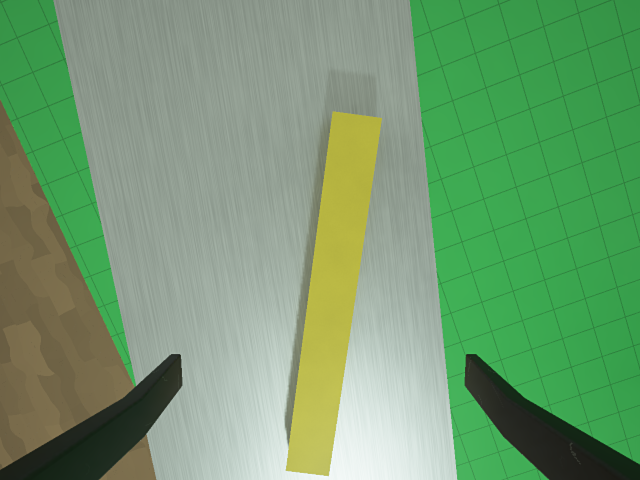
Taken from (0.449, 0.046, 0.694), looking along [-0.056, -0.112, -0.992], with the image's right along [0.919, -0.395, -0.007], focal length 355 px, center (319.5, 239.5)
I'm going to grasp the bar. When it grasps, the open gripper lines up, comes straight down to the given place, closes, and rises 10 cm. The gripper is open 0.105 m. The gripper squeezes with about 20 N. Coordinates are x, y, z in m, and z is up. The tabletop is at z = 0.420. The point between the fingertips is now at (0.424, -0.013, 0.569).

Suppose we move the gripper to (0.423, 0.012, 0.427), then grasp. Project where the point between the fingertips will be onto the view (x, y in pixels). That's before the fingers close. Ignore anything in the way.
(308, 250)

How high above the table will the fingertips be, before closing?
0.007 m

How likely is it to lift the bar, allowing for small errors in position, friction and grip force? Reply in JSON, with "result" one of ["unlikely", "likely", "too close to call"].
{"result": "likely"}

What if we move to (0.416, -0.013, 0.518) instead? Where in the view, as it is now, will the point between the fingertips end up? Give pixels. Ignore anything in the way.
(308, 327)

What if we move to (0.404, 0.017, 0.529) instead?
(259, 289)

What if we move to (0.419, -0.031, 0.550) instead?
(328, 389)

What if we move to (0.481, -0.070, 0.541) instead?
(485, 402)
